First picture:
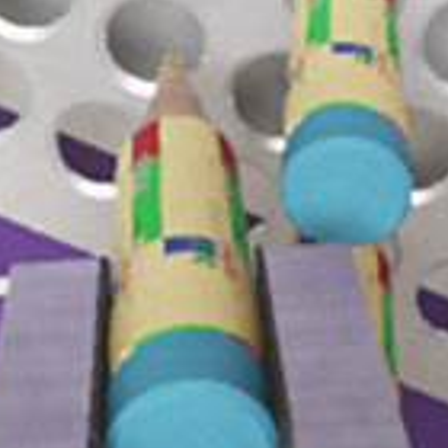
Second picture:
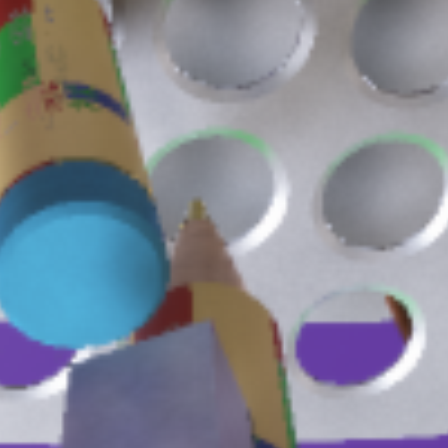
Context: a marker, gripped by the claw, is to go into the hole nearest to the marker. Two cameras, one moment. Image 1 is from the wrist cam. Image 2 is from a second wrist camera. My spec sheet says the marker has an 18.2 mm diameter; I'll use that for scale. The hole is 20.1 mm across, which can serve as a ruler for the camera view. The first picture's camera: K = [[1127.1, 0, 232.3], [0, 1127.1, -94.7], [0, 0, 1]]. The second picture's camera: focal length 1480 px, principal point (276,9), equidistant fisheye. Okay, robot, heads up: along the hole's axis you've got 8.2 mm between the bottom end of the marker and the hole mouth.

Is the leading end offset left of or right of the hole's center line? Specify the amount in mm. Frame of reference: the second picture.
2.4 mm left
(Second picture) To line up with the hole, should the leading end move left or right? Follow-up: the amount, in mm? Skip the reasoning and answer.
2.4 mm right
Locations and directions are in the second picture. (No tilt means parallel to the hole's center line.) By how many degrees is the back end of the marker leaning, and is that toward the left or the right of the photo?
5.7°, toward the left.
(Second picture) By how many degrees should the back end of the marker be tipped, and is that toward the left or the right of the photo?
5.7°, toward the right.
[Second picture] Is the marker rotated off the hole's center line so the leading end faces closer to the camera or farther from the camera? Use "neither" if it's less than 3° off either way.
Farther
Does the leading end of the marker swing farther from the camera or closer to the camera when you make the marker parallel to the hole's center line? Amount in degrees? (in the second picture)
9.0° closer
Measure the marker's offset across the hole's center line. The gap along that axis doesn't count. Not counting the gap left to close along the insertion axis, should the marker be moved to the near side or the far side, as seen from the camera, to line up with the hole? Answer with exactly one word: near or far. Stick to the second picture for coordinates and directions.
far
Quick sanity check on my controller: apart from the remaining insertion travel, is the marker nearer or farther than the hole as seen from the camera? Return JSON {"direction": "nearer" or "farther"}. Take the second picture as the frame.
{"direction": "nearer"}
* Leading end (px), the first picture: (171,55)
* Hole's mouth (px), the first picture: (153,43)
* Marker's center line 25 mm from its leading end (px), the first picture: (175,119)
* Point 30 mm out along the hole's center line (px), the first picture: (126,130)
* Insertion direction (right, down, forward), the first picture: [0.09, -0.38, 0.92]
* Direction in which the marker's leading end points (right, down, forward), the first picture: [-0.07, -0.29, 0.95]
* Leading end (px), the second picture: (197,205)
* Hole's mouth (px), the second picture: (211,196)
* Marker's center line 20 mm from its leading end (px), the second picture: (200,268)
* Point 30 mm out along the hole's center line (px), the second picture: (249,312)
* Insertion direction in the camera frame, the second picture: [-0.21, -0.40, 0.89]
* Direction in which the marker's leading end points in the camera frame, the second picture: [-0.07, -0.29, 0.95]
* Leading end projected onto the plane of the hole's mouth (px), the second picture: (188,176)
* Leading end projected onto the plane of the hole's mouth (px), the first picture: (177,34)
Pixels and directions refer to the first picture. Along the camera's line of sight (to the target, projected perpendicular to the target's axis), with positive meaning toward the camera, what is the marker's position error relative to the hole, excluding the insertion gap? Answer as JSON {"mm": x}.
{"mm": 3.4}
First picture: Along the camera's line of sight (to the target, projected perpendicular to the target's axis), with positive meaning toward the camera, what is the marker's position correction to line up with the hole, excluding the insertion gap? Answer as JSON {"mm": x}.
{"mm": -3.4}
